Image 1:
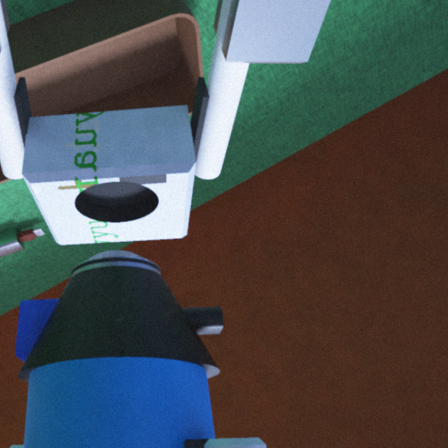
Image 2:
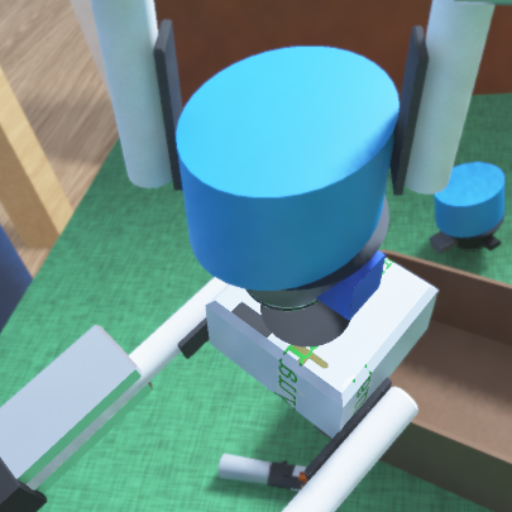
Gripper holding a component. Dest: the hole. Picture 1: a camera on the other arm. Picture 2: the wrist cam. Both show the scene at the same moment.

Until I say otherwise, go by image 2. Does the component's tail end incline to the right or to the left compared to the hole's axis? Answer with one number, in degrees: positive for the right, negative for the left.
0
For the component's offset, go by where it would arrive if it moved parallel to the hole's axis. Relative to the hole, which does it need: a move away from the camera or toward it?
away
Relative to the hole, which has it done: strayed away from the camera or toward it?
toward
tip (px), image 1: [115, 259]
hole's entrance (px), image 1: [116, 203]
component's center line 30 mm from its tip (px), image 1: [119, 391]
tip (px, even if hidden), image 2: [287, 281]
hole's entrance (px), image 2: [306, 306]
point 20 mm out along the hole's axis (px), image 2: [309, 261]
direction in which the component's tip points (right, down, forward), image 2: [-0.03, 0.70, 0.72]
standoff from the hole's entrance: 0.0210 m
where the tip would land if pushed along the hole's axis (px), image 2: [286, 328]
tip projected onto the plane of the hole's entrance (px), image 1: [113, 188]
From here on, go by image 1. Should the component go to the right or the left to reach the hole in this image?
The right
